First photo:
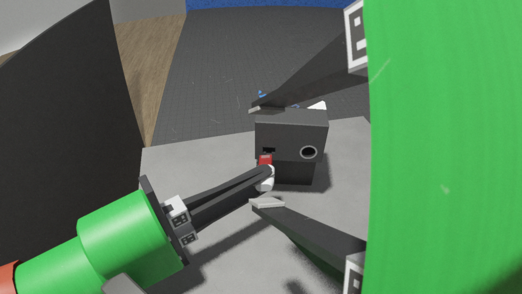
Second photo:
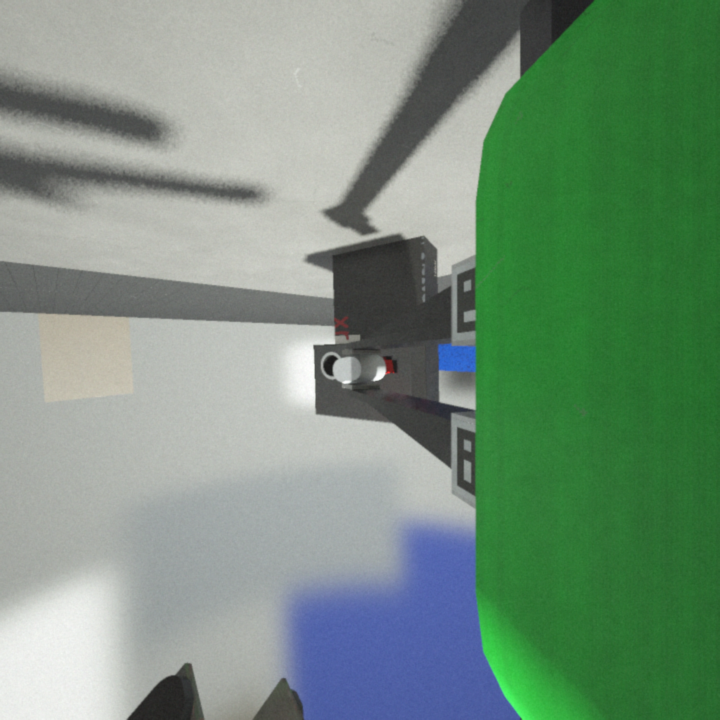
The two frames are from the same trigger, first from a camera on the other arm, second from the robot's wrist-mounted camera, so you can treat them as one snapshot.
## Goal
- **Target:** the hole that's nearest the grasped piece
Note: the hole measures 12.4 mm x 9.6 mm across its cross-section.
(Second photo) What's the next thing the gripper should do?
Tilt the grasped piece's rear end 3° down in the image, pivoting on its leading end. Twist it 9° clockwise, as seen from its rear end. Shift the grasped piece 2.2 mm away from the camera. Then slide it straight in.
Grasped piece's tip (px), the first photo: (266, 157)
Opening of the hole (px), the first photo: (268, 150)
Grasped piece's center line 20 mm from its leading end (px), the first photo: (264, 173)
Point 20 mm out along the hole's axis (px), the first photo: (267, 164)
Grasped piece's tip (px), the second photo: (383, 367)
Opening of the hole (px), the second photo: (387, 366)
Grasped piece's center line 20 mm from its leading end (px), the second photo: (365, 368)
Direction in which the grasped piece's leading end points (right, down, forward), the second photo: [0.50, 0.00, 0.87]
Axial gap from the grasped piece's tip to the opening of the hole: 10.2 mm
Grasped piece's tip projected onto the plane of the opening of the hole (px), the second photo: (390, 366)
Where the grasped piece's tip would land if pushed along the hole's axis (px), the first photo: (266, 150)

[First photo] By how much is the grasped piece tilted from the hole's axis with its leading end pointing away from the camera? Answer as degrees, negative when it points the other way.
-3

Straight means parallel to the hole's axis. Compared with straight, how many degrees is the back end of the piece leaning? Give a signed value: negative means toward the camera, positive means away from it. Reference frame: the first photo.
+3°
